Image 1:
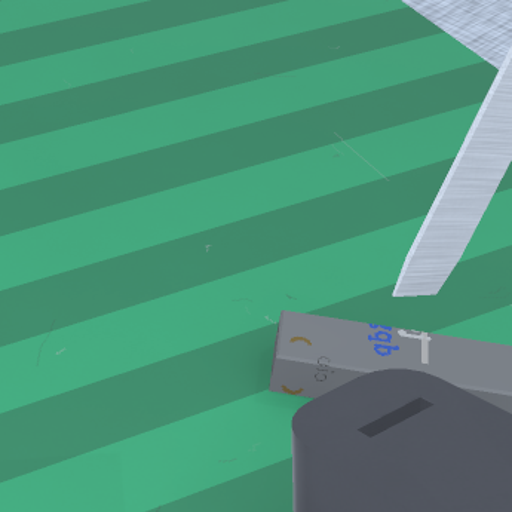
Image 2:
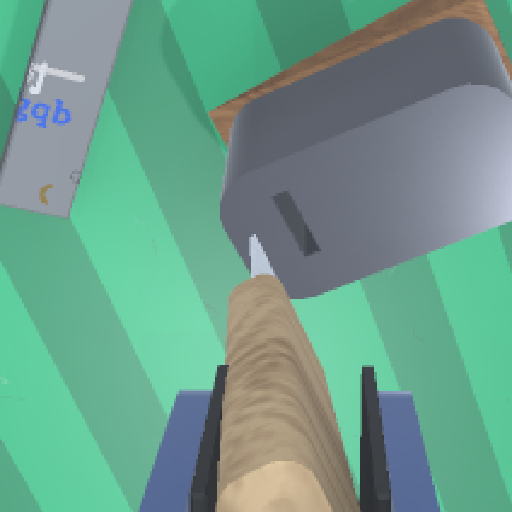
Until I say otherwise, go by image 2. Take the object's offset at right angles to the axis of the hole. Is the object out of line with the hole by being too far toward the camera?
Yes
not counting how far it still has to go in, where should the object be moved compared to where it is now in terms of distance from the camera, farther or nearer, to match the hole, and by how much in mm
farther, 4.7 mm
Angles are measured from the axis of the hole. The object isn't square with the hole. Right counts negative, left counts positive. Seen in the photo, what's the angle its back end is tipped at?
-3°
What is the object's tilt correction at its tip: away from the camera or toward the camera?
The tip needs 23° toward the camera.
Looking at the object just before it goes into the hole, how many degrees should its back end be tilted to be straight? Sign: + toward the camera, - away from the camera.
-23°
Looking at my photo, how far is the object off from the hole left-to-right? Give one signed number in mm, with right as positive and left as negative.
-5.4 mm
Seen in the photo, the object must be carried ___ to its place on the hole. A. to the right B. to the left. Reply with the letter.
A
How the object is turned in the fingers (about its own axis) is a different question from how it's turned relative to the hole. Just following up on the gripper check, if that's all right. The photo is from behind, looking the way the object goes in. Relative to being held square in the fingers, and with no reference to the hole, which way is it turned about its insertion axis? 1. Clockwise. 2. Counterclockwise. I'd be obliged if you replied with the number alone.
2
